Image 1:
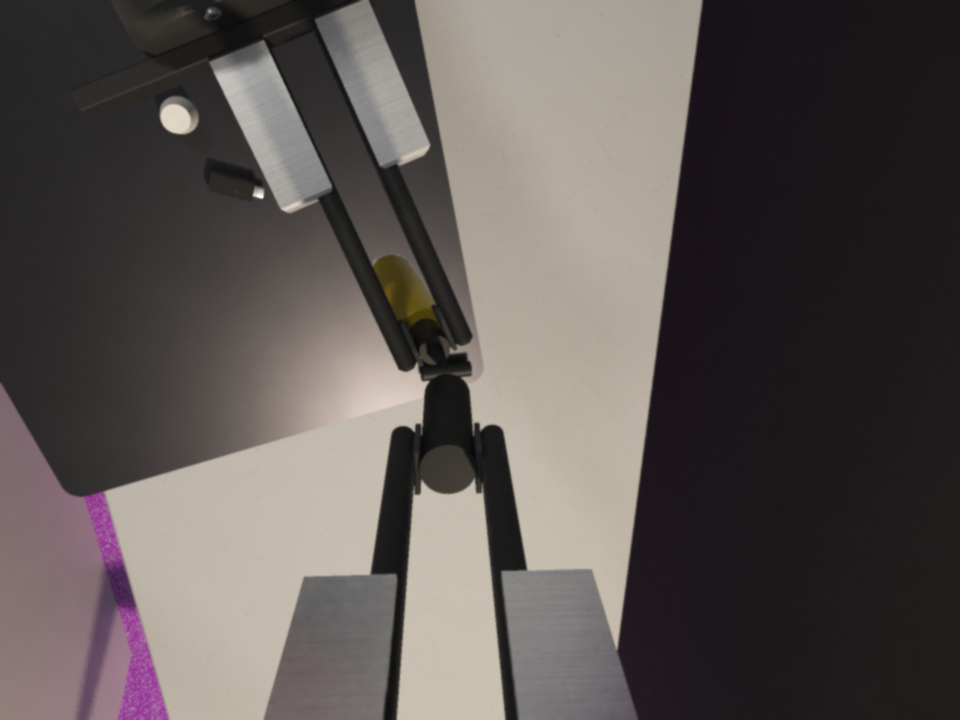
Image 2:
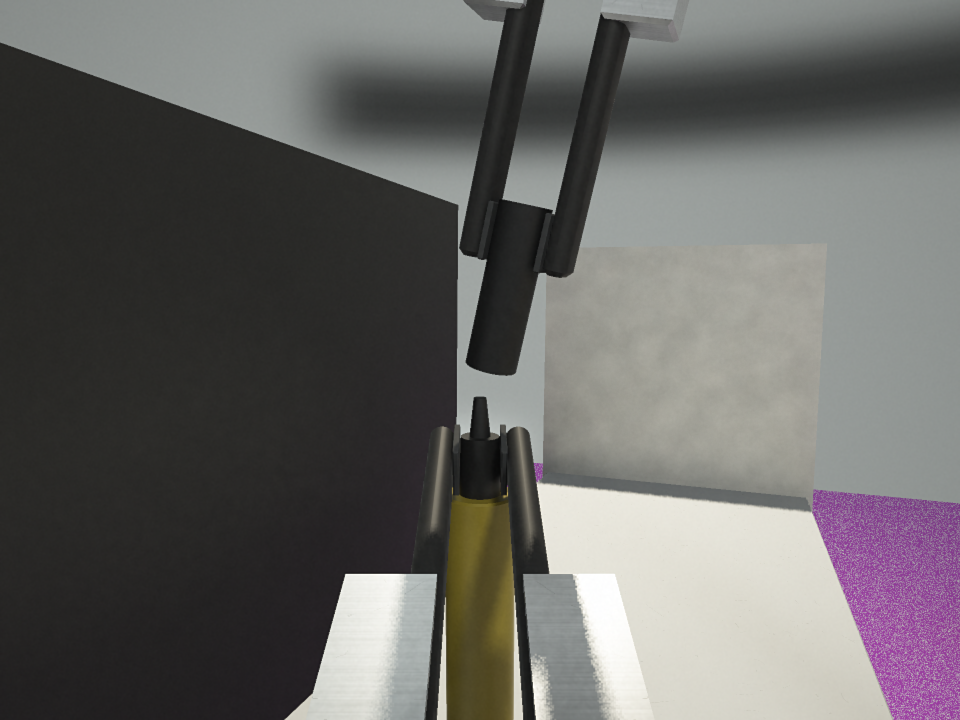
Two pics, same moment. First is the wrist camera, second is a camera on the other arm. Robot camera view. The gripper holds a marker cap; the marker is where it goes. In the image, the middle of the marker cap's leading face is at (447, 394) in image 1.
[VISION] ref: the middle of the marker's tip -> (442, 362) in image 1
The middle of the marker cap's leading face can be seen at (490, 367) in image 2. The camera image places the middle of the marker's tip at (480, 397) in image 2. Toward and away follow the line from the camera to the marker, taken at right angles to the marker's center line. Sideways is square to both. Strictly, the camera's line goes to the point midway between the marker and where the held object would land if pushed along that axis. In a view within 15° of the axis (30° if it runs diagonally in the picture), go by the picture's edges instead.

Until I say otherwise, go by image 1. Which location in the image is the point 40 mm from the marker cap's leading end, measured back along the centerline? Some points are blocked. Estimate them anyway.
(448, 462)
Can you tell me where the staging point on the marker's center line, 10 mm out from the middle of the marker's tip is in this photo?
(449, 375)
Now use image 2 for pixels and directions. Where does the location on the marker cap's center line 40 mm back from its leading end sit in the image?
(523, 219)
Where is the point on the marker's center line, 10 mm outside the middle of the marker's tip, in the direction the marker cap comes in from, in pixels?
(480, 359)
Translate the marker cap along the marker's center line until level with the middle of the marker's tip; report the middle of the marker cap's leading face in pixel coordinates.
(490, 392)
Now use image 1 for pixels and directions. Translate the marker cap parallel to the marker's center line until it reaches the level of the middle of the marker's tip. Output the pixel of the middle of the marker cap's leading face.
(442, 385)
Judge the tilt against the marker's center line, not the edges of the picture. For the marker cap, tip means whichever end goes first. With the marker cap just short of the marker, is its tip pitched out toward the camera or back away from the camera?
Back away from the camera
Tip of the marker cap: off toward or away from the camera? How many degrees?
Away, 6°
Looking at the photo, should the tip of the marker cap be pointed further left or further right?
It should be pointed further left.
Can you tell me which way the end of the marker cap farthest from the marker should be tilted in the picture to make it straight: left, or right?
Right
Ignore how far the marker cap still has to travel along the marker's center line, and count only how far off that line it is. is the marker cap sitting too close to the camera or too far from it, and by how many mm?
too far from the camera, 7 mm
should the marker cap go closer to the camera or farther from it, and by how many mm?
closer to the camera, 7 mm
